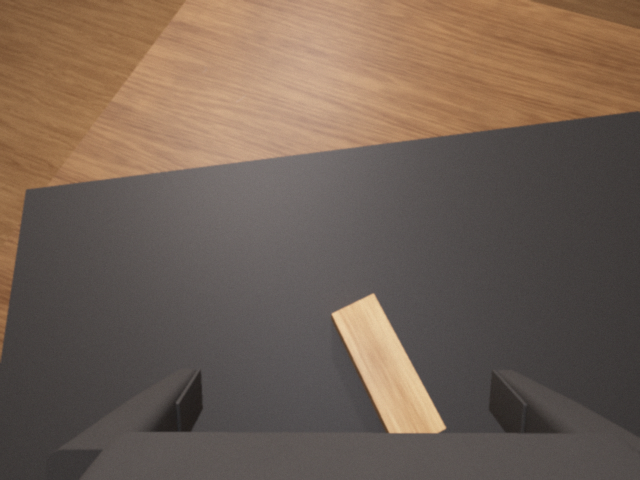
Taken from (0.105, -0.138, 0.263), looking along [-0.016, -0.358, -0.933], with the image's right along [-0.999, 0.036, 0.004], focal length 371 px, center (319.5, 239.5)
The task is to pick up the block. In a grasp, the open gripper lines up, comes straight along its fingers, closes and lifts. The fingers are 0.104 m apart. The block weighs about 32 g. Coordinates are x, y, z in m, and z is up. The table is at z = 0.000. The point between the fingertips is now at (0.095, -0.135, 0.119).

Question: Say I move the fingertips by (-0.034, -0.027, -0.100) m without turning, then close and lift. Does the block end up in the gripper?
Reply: No

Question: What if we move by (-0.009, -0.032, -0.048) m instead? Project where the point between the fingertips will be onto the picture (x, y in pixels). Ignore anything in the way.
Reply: (353, 319)

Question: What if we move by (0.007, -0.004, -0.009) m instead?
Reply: (324, 378)

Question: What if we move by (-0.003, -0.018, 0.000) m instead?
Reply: (350, 338)

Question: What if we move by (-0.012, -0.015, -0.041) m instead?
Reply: (363, 352)

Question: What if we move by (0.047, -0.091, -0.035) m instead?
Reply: (244, 207)

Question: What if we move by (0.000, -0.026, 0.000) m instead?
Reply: (342, 317)

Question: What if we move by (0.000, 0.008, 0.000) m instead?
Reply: (347, 414)
